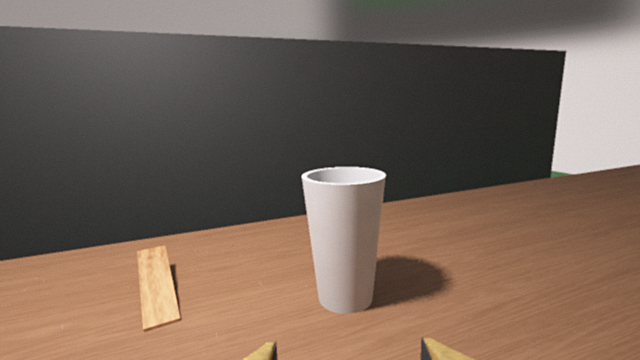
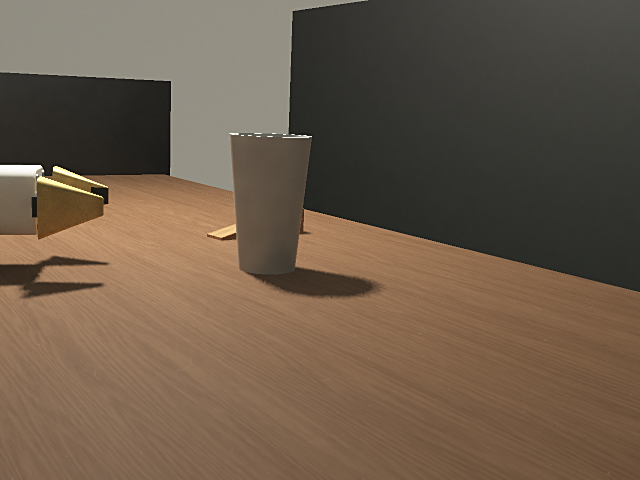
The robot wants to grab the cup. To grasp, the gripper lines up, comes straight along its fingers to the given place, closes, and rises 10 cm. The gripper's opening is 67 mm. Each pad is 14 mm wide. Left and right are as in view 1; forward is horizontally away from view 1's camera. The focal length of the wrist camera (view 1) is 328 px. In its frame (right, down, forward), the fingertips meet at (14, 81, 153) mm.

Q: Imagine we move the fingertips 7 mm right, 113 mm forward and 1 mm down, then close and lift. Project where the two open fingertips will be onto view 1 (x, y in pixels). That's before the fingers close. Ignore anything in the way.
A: (304, 251) and (387, 248)

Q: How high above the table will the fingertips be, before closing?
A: 54 mm

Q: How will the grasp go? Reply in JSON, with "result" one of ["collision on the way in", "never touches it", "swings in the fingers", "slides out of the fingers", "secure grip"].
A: {"result": "slides out of the fingers"}
